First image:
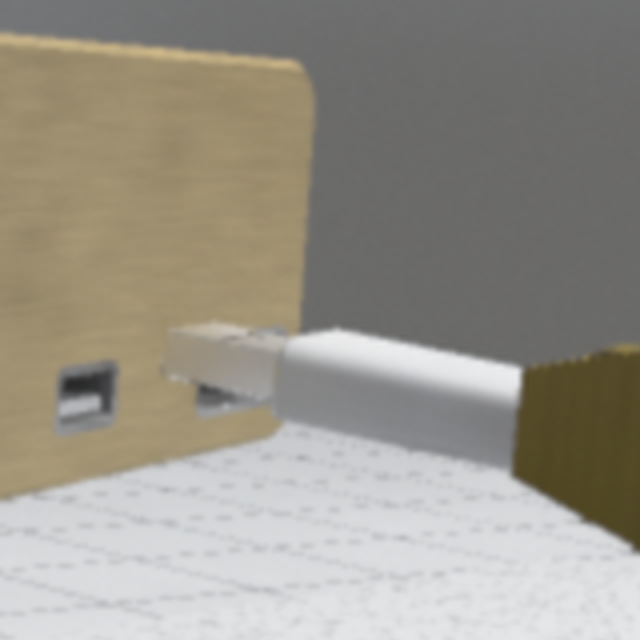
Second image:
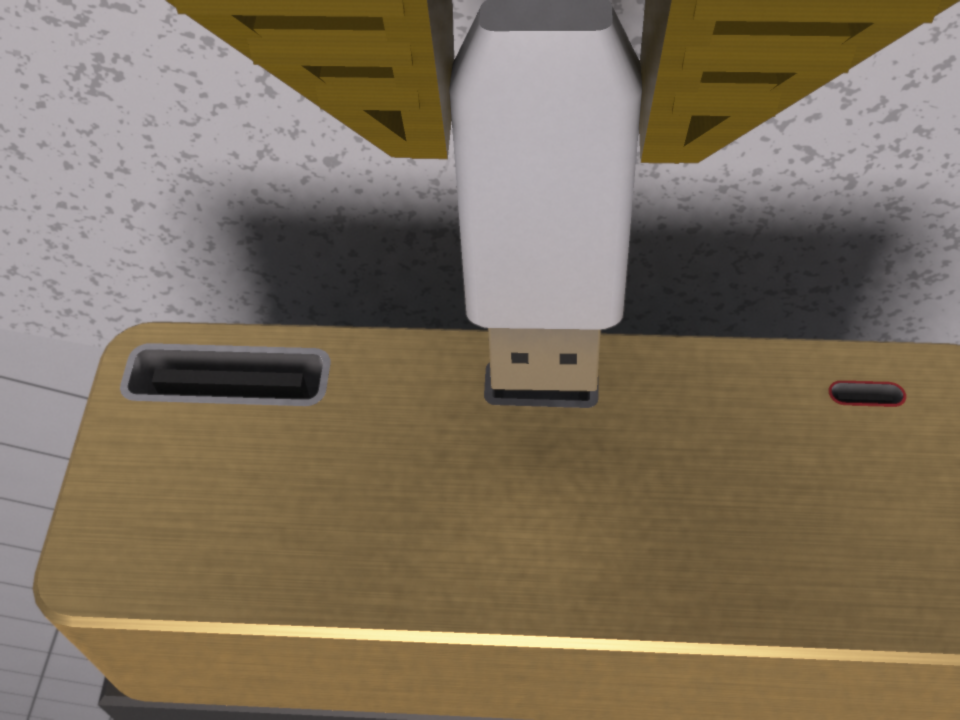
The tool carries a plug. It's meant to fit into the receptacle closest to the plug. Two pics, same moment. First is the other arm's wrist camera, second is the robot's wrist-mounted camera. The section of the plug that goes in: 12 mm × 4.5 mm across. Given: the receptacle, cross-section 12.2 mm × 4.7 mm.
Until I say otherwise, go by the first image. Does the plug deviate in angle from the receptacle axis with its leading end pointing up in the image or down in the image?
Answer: Up

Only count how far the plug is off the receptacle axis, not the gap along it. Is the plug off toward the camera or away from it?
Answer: toward

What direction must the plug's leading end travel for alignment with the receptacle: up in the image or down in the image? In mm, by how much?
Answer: Down, 6 mm

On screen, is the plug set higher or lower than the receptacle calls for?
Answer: higher

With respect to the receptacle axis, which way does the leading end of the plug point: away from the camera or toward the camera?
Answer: Toward

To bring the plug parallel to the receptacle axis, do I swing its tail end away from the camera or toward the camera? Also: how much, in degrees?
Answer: Toward, 2°

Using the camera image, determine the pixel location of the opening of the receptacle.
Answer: [87, 397]

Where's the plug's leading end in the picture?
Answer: [186, 348]

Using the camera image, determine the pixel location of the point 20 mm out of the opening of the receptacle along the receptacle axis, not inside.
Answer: [276, 416]

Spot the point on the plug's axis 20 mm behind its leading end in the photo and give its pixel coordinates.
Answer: [382, 390]

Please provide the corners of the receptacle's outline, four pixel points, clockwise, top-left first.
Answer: [61, 377], [114, 369], [111, 416], [58, 426]

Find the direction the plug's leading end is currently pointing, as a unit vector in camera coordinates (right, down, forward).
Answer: [-0.89, -0.26, 0.38]

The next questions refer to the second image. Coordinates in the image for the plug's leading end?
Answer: [544, 376]

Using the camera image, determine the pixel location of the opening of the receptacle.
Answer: [541, 383]

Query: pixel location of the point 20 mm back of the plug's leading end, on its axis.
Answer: [544, 249]

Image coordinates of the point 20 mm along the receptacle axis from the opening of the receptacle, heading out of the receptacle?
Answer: [544, 285]

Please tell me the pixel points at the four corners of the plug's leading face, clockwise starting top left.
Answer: [493, 360], [596, 362], [596, 392], [491, 390]

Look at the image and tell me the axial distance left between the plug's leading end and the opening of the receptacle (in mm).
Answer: 10 mm

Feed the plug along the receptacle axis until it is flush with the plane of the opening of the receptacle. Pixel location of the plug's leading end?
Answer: [542, 422]

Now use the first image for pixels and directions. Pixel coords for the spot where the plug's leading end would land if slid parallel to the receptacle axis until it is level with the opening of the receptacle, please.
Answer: [89, 339]

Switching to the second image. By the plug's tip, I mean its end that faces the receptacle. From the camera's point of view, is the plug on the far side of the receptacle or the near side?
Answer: The near side

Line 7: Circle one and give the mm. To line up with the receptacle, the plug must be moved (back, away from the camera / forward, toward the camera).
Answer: Back, away from the camera, 6 mm
